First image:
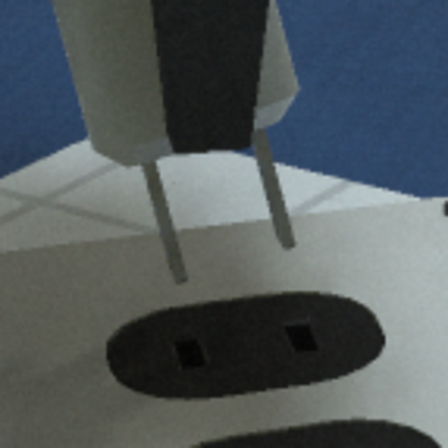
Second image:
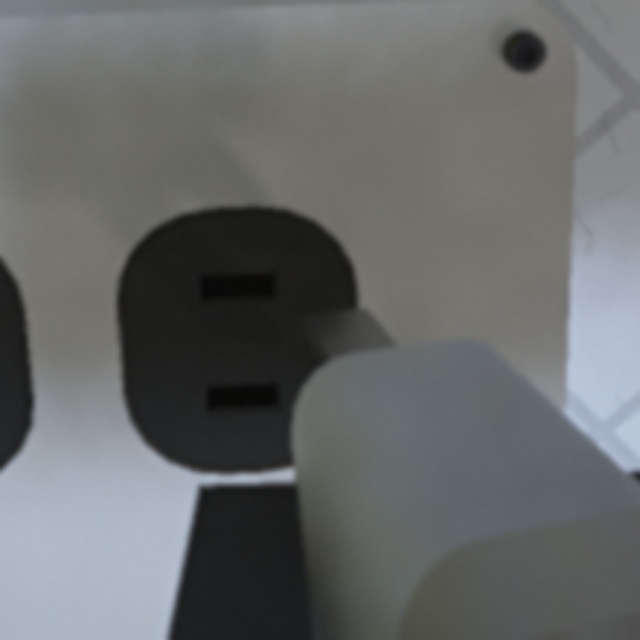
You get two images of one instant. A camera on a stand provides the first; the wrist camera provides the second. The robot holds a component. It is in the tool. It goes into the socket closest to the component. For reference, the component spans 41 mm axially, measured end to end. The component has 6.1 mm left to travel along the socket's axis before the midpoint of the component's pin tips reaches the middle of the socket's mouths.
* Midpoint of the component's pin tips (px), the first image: [233, 260]
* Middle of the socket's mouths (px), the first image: [246, 343]
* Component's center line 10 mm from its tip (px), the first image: [211, 179]
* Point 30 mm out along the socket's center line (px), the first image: [239, 96]
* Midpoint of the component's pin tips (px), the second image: [336, 384]
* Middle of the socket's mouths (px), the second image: [239, 344]
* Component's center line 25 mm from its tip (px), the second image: [452, 575]
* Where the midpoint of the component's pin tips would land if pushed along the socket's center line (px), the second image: [329, 342]
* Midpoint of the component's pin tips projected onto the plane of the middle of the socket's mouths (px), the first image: [235, 309]
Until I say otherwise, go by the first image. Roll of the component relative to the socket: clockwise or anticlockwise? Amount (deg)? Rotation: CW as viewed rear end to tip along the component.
Clockwise, 2°
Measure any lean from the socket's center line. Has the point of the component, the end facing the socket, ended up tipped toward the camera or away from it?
Toward the camera
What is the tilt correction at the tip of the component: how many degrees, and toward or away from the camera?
10° away from the camera
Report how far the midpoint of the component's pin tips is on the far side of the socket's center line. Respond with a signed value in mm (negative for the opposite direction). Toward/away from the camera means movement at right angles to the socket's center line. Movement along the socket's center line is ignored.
9.2
